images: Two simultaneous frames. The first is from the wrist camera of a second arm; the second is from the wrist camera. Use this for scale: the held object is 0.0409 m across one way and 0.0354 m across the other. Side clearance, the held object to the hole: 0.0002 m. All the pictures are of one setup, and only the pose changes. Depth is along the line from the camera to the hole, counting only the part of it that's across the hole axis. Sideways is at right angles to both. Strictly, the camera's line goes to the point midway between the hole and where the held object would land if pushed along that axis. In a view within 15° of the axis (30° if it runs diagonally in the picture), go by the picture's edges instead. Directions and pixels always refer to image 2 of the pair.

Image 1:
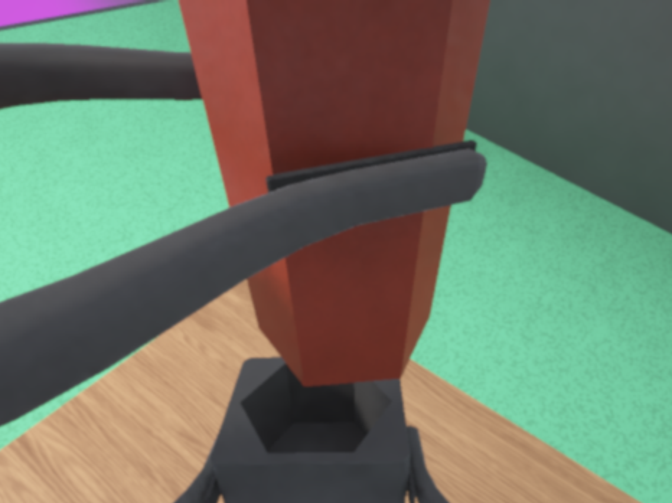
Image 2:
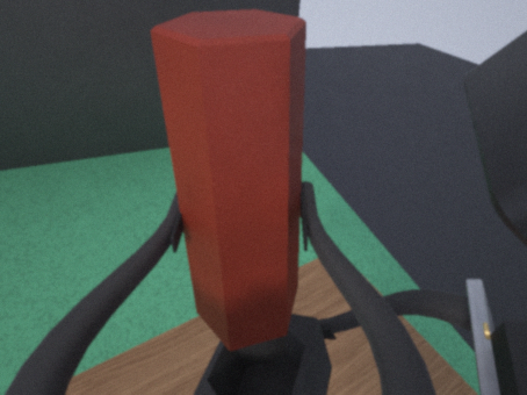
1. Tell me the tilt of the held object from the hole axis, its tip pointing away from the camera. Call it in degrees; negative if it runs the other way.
10
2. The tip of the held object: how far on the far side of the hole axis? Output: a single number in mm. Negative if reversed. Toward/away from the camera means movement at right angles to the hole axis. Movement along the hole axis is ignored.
6.1
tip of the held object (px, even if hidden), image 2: x=249, y=301

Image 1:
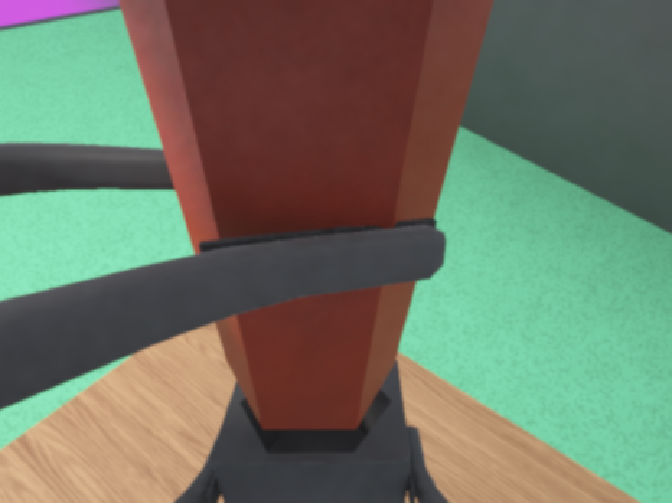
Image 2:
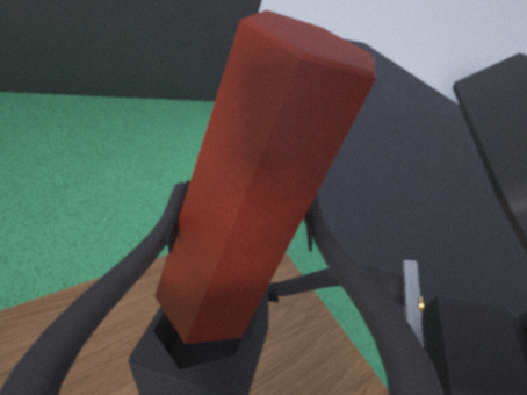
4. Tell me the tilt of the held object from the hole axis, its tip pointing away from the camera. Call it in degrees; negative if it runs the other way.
7
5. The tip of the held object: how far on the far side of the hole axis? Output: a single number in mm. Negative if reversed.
-1.5
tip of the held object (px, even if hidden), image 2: x=207, y=295

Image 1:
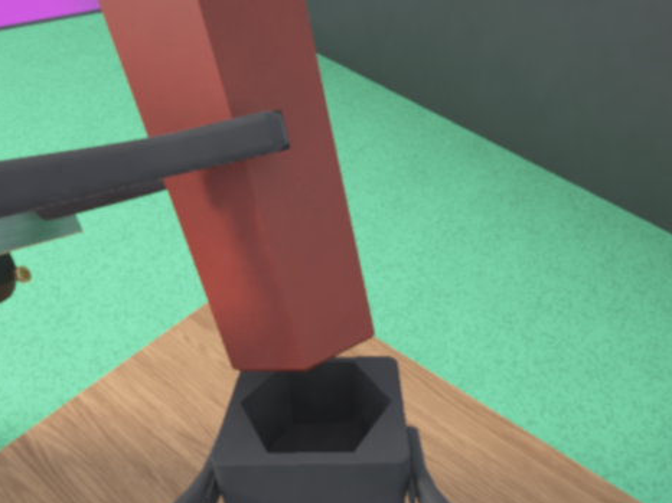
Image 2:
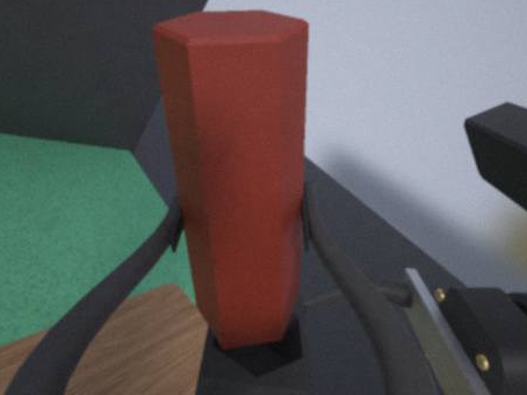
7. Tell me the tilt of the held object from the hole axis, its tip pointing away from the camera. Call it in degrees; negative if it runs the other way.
13
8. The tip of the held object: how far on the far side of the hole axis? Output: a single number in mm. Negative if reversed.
-3.3
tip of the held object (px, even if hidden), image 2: x=249, y=301

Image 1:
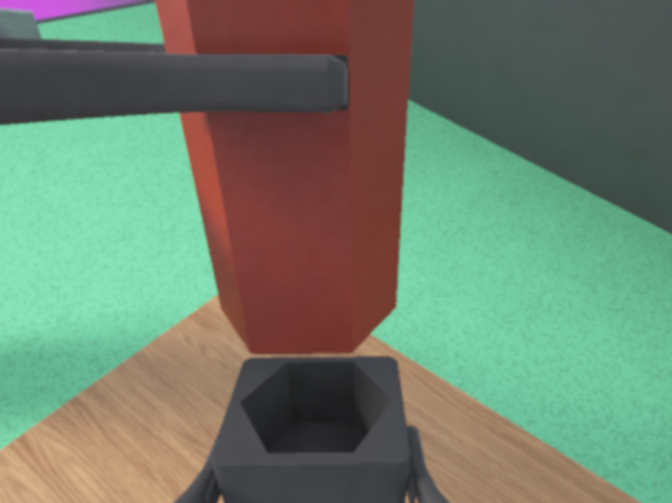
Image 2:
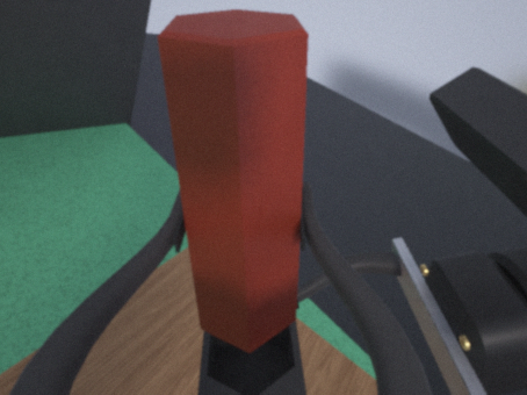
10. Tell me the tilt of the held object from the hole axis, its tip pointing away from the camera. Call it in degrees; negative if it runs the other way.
0
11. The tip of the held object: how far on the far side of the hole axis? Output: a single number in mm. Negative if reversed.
0.1
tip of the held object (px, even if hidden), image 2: x=248, y=301

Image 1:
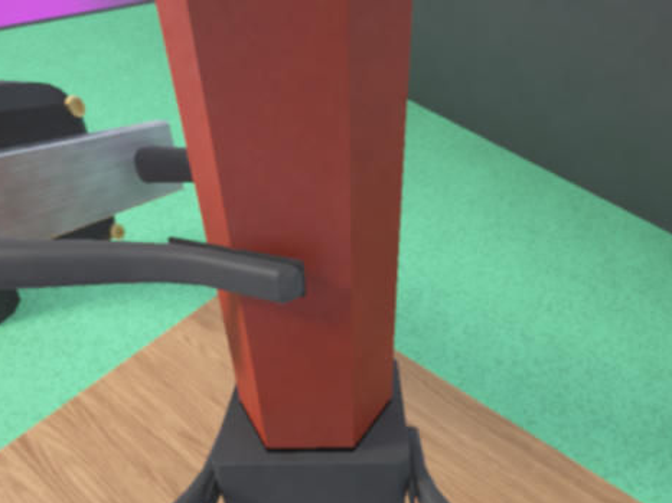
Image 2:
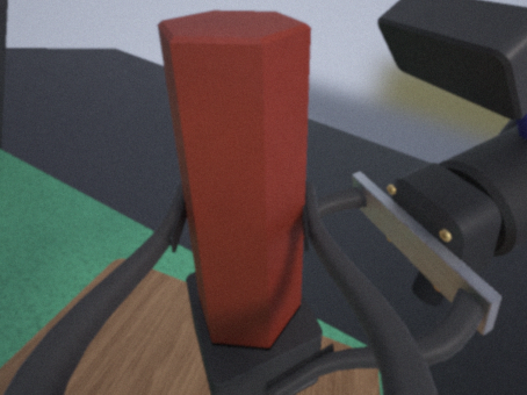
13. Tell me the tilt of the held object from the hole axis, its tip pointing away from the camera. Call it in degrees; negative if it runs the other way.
0
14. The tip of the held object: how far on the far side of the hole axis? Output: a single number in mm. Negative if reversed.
0.0
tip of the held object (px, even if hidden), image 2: x=249, y=301
